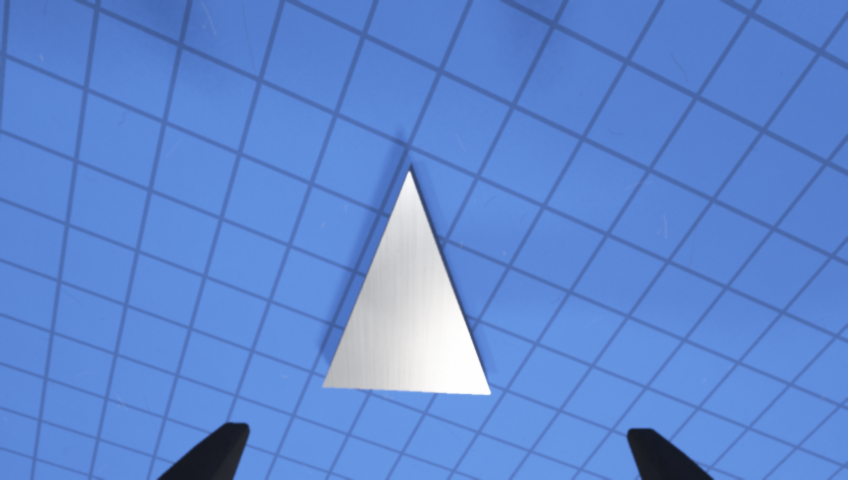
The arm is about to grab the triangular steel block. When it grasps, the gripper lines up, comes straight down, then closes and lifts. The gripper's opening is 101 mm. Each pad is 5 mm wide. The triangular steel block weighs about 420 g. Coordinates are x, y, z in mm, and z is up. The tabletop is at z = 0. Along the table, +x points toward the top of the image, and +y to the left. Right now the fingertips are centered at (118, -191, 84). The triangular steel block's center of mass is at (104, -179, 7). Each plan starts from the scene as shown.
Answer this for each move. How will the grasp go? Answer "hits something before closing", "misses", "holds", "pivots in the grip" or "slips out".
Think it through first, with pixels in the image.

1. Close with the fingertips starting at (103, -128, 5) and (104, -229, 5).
Open fingertips: (294, 316) and (523, 318)
Their height above the table: 5 mm
Way in: clear.
The fingers overlap it by 9 mm from their tips.
Width at the pads: 53 mm
Once gripped, the pads press on it about 20° from head-on.
Weight: about 420 g
Center of mass: (407, 318), 2 mm horizontally from the middle of where it's gripped
The pads can hold that.
Answer: holds

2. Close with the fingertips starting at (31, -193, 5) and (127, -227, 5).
Open fingertips: (438, 441) and (521, 272)
Their height above the table: 5 mm
Way in: clear.
The fingers overlap it by 9 mm from their tips.
They meet a corner or a slope.
That's too steep for friction to hold.
Answer: slips out

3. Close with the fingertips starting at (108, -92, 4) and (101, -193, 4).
Open fingertips: (212, 303) and (438, 321)
Their height above the table: 4 mm
Way in: a finger hits the triangular steel block at (450, 337).
Answer: hits something before closing

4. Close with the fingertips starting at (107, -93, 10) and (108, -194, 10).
Open fingertips: (209, 311) and (442, 314)
Their height above the table: 10 mm
Way in: a finger hits the triangular steel block at (454, 322).
Answer: hits something before closing

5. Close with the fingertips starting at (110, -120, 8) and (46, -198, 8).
Open fingertips: (272, 306) and (449, 423)
Their height above the table: 8 mm
Way in: clear.
The fingers overlap it by 6 mm from their tips.
They meet a corner or a slope.
That's too steep for friction to hold.
Answer: slips out
